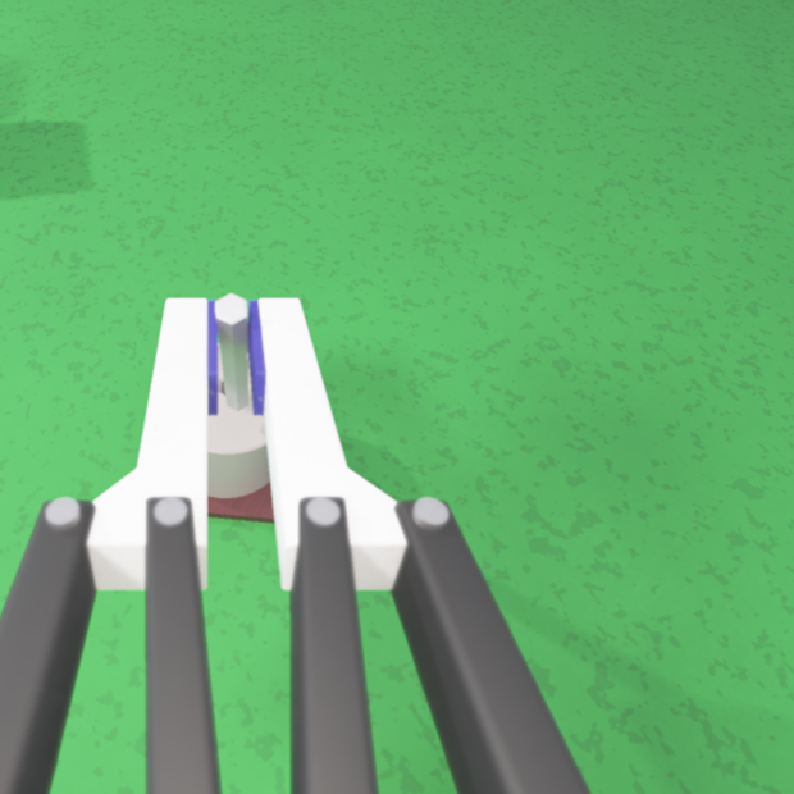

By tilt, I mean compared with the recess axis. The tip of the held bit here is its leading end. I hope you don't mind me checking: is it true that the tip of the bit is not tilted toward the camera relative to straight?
Yes
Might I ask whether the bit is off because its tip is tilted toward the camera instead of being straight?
No
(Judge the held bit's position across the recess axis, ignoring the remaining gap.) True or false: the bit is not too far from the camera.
True
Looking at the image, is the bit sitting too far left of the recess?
No
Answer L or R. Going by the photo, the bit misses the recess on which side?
R
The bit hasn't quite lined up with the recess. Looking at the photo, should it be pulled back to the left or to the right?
It should be pulled back to the left.
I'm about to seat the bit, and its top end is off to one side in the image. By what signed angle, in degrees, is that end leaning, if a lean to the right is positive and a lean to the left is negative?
-3°
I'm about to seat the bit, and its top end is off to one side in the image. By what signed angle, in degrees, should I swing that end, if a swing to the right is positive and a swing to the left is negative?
3°
